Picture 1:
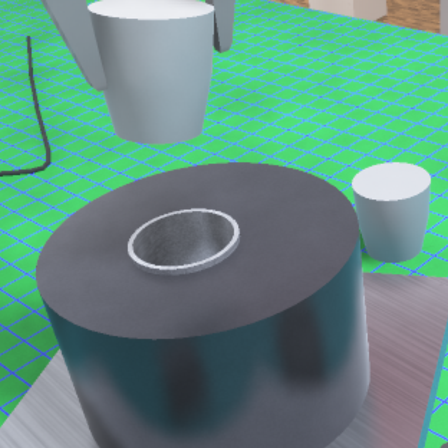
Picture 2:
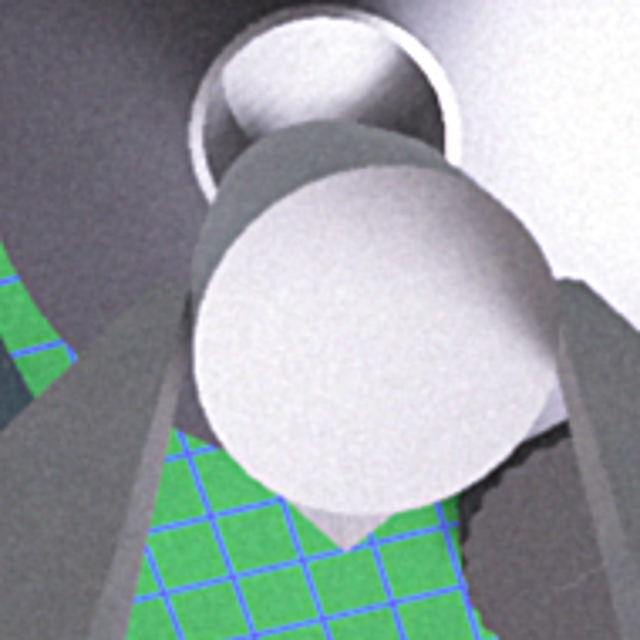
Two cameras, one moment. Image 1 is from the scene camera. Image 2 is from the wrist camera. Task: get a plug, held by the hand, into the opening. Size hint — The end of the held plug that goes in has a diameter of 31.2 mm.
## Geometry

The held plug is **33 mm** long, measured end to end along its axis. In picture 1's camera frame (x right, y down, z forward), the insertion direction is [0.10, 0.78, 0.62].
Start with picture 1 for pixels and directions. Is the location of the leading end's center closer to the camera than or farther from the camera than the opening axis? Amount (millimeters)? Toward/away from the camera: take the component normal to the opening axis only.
Farther, 1 mm
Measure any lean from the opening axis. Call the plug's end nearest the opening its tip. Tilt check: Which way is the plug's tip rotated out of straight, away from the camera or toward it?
The tip is rotated 6.0° toward the camera.
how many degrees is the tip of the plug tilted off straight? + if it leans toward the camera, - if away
+6.0°
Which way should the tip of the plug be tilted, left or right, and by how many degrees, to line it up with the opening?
Right, 9.2 degrees
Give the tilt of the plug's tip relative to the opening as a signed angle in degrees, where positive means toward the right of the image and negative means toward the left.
-9.2°
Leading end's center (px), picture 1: [158, 130]
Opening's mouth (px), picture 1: [183, 237]
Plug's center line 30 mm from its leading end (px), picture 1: [152, 20]
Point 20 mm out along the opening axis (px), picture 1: [170, 179]
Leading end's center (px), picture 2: [321, 230]
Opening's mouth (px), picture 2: [325, 140]
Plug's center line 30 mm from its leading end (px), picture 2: [375, 333]
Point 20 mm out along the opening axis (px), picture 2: [322, 192]
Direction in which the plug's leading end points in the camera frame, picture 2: [-0.18, -0.33, 0.92]
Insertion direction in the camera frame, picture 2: [0.00, -0.38, 0.92]
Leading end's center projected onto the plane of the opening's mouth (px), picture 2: [327, 132]
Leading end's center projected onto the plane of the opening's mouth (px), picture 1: [182, 236]
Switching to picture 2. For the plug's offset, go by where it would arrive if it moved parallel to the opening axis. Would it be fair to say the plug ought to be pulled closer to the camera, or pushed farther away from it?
pushed
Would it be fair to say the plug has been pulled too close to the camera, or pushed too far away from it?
pulled
